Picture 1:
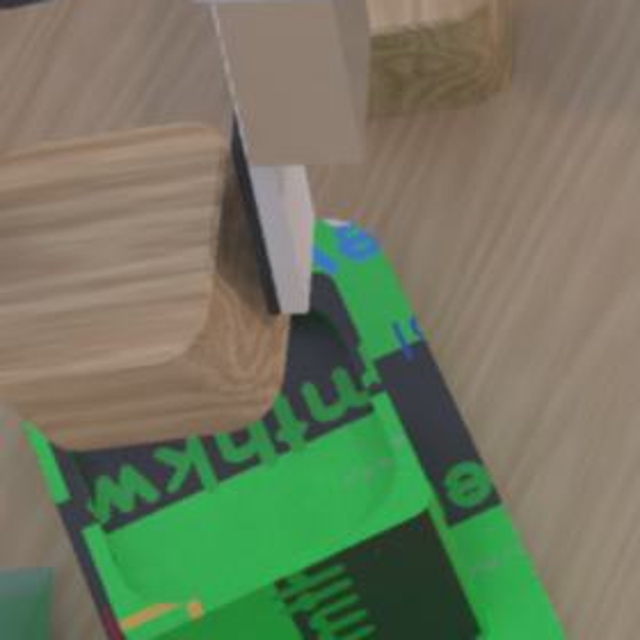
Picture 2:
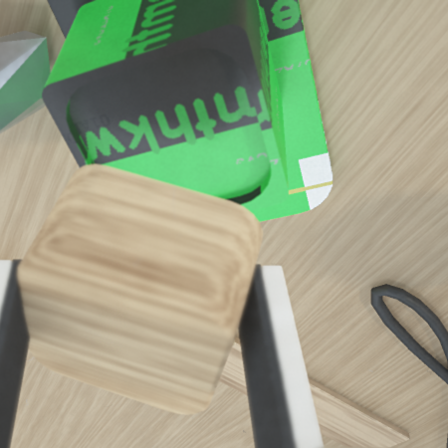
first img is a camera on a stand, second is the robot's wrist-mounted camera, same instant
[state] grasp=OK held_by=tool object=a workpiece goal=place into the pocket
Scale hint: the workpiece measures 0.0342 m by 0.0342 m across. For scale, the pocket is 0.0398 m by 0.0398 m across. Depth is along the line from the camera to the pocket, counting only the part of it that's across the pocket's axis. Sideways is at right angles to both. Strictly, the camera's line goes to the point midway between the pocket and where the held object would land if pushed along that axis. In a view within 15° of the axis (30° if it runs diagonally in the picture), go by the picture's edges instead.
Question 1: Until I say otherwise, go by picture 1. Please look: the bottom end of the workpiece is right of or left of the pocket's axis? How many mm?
Right, 0.8 mm

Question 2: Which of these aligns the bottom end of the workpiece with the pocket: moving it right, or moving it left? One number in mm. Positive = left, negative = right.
0.8

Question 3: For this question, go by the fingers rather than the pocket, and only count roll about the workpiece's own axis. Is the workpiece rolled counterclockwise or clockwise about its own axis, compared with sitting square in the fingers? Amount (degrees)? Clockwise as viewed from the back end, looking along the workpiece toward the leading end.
Clockwise, 3°

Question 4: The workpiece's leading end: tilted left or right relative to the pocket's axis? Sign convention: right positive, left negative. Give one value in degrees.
12

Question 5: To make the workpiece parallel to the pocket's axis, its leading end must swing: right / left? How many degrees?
Left, 12°

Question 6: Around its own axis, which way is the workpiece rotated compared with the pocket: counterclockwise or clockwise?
Clockwise

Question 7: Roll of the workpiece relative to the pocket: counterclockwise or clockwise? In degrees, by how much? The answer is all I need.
Clockwise, 27°

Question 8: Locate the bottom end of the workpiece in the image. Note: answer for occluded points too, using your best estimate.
(173, 323)

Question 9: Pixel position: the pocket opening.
(231, 450)

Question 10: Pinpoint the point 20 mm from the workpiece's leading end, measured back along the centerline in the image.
(100, 257)

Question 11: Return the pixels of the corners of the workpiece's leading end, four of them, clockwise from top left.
(74, 227), (300, 195), (276, 423), (43, 453)

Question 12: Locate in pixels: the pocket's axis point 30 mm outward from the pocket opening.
(173, 337)

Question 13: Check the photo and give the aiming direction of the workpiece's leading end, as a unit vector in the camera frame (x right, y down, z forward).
[0.25, 0.49, 0.84]

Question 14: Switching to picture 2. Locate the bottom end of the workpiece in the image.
(158, 249)

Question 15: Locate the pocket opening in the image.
(170, 147)

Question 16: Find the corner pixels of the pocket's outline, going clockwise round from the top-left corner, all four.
(50, 94), (234, 34), (279, 196), (122, 231)

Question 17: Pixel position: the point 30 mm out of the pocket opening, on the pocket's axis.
(156, 239)

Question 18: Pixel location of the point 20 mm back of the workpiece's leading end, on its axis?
(122, 335)

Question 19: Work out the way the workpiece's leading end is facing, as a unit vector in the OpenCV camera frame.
[0.32, -0.75, 0.57]

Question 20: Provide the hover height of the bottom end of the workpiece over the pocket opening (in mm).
32.9 mm

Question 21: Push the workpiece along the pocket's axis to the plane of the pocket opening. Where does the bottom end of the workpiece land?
(173, 147)

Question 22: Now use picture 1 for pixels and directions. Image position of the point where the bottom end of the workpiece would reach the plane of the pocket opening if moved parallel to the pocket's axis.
(236, 448)

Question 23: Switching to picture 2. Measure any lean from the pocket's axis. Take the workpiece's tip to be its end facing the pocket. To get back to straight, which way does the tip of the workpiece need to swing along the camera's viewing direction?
Away from the camera

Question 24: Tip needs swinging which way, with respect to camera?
Away from the camera.
